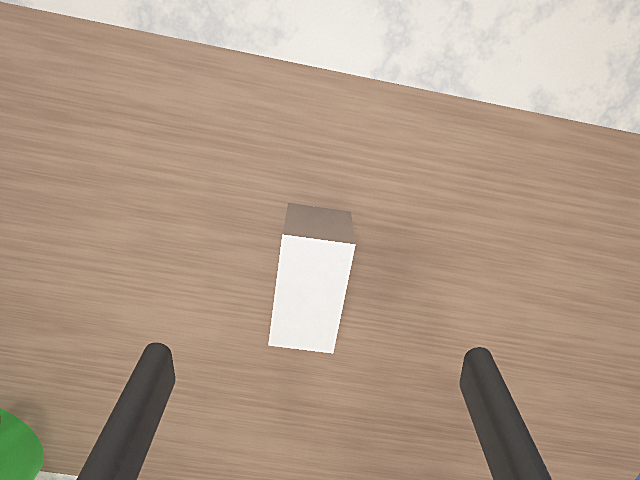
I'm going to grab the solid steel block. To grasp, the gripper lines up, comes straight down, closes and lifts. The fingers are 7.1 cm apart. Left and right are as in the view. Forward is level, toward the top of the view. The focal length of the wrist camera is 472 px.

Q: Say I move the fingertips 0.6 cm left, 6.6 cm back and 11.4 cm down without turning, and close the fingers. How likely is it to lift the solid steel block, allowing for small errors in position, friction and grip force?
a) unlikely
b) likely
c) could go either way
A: c
